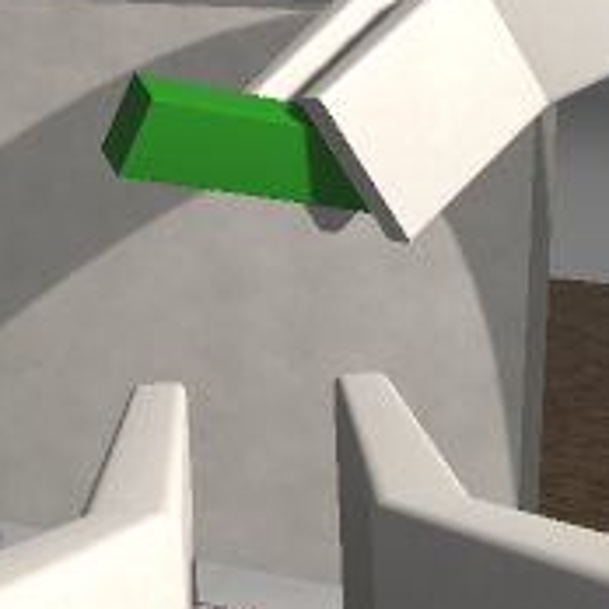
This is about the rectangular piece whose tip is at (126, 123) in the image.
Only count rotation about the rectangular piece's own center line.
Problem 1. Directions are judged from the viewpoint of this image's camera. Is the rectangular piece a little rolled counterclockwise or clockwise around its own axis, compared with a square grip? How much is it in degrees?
31° clockwise

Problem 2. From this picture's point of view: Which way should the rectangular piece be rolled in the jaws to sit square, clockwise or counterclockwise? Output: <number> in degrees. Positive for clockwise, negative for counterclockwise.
-31
